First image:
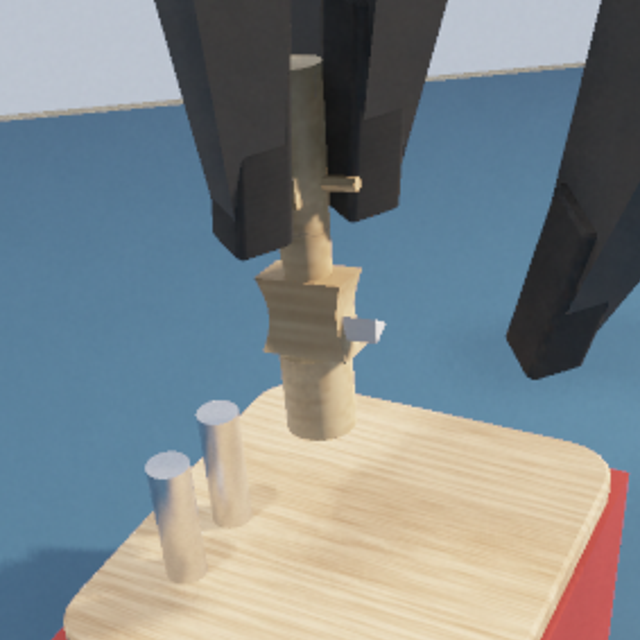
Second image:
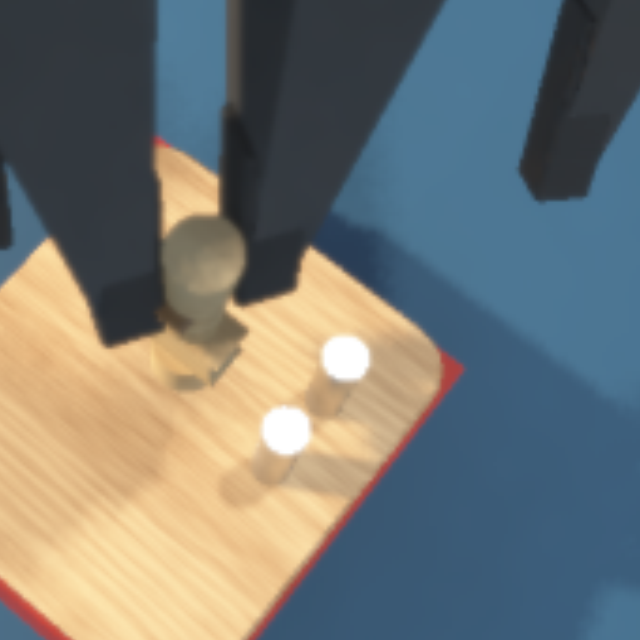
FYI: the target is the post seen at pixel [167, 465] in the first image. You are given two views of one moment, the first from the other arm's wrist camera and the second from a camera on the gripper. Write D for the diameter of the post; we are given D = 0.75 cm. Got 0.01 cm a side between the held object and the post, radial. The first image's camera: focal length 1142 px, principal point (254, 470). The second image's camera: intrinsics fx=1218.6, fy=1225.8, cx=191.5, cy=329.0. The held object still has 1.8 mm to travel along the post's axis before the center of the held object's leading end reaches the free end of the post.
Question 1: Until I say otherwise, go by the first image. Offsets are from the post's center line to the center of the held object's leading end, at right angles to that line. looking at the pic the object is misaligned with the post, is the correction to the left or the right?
to the left
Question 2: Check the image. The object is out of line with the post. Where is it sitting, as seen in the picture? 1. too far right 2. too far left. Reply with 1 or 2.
1
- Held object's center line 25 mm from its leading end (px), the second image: (192, 320)
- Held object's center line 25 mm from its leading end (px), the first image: (308, 284)
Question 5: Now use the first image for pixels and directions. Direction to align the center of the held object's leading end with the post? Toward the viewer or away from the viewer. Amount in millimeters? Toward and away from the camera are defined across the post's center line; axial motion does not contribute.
Toward, 3.1 mm
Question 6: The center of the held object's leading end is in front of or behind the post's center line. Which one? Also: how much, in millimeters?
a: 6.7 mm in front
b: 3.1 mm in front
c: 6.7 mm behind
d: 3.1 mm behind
d
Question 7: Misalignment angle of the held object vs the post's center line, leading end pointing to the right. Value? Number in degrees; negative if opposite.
0
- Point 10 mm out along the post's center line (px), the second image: (355, 337)
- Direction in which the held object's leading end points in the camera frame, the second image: [-0.04, 0.23, 0.97]
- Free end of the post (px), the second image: (345, 357)
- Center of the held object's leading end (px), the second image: (186, 357)
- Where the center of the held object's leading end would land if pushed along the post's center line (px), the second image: (185, 360)
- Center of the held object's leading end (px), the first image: (322, 424)
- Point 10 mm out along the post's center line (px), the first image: (158, 415)
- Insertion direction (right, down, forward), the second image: [-0.05, 0.34, 0.94]
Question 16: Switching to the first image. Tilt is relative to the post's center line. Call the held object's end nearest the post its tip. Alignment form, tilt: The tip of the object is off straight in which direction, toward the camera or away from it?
The tip is off straight by 7° toward the camera.
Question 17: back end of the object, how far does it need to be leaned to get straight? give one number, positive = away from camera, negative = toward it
-7°
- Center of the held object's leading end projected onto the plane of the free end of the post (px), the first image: (323, 433)
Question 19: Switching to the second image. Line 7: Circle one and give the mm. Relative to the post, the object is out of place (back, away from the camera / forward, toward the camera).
Forward, toward the camera, 9.1 mm
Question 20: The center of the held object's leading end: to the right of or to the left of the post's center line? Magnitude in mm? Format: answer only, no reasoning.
Left, 25.0 mm
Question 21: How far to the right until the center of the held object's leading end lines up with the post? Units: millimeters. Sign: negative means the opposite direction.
25.0
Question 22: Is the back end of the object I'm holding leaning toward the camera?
Yes.
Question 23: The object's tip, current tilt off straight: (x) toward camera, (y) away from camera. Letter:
y
